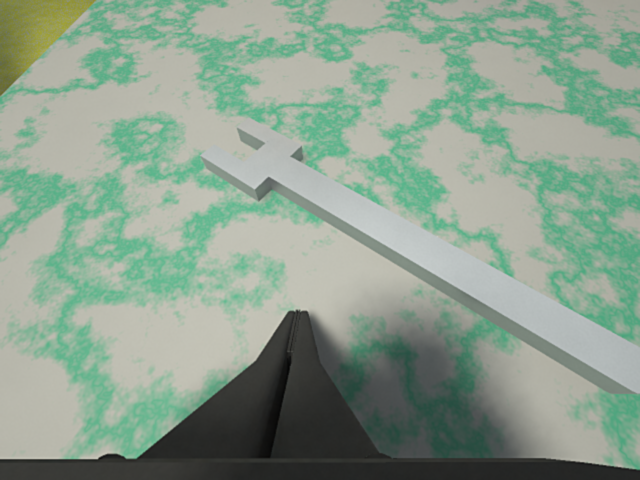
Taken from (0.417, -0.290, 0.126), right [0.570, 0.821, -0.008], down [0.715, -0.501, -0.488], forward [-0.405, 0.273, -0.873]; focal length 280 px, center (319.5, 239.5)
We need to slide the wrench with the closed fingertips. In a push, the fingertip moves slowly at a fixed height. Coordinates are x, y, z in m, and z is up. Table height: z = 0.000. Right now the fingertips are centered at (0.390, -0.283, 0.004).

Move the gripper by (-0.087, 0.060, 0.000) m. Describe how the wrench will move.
It slides, and turns clockwise by about 15° (seen from above).

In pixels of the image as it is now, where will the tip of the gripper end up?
(304, 147)

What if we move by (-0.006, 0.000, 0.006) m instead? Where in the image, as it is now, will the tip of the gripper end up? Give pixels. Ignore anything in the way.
(289, 307)

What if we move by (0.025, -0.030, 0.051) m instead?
(220, 455)

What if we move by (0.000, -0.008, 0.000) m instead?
(281, 335)
